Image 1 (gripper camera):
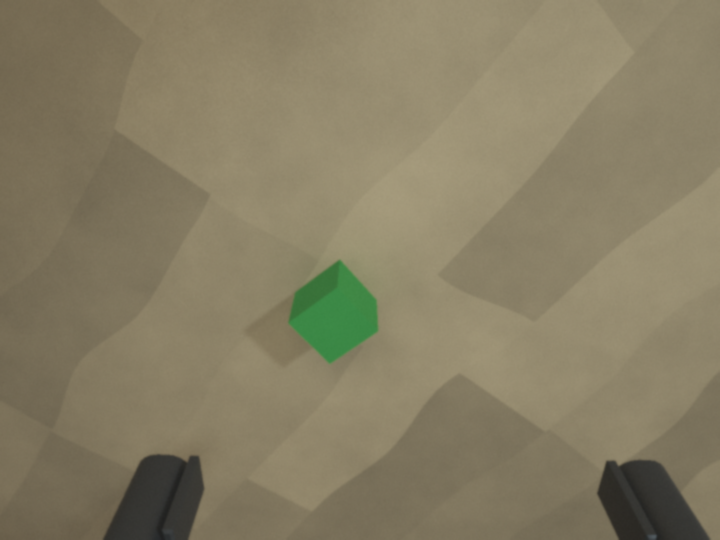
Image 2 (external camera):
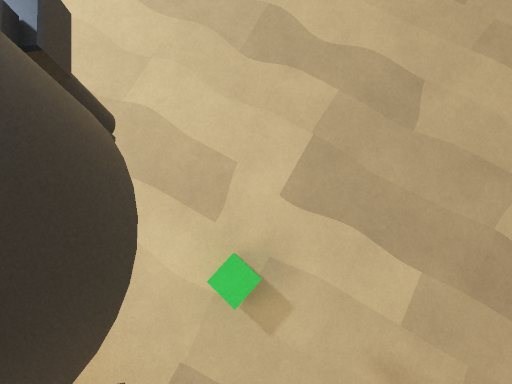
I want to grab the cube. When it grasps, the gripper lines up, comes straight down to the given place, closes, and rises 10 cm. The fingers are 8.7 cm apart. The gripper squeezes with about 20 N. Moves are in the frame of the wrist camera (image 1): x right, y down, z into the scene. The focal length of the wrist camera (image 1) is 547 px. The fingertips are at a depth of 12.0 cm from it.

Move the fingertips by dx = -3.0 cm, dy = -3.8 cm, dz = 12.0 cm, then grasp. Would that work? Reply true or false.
false

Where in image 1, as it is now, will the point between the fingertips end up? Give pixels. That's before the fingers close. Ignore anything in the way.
[311, 284]

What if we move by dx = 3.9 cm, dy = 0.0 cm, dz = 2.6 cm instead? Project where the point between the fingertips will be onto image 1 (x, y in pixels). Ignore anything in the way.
[541, 436]

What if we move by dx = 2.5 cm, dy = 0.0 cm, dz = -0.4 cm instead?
[521, 479]

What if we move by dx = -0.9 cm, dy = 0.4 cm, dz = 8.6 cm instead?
[360, 399]

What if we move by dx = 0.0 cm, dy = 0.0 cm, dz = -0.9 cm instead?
[405, 490]
